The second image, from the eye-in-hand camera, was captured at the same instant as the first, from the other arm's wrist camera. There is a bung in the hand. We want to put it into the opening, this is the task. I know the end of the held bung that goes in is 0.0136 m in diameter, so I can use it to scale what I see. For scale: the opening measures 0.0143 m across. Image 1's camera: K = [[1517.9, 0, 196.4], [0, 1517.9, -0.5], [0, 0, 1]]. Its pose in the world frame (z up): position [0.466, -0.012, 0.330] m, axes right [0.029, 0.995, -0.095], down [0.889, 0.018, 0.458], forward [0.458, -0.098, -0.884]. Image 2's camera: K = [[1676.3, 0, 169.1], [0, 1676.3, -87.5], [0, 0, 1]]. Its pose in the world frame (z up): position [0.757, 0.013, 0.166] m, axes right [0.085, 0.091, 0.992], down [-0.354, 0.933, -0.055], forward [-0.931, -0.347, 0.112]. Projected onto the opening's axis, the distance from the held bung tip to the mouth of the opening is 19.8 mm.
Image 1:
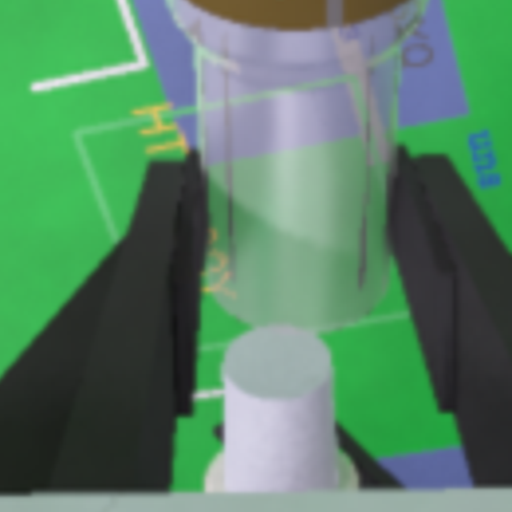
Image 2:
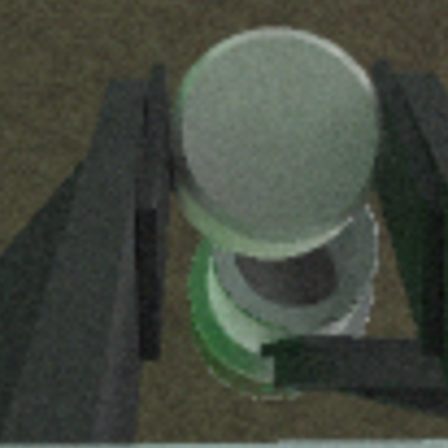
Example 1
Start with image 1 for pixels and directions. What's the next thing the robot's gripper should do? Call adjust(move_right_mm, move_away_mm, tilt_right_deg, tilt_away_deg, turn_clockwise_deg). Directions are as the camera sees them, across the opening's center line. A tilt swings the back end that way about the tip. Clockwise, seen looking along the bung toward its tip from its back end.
adjust(2.4, -5.7, -1, 4, 0)
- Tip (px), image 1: (277, 361)
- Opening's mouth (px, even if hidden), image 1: (297, 270)
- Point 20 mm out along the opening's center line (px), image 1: (298, 400)
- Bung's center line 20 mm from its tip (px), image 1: (281, 484)
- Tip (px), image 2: (247, 193)
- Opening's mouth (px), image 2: (294, 244)
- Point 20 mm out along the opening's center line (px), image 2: (304, 212)
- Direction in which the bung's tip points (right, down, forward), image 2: [-0.05, 0.33, 0.94]
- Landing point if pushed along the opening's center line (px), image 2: (243, 225)
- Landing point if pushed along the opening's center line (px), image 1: (275, 233)
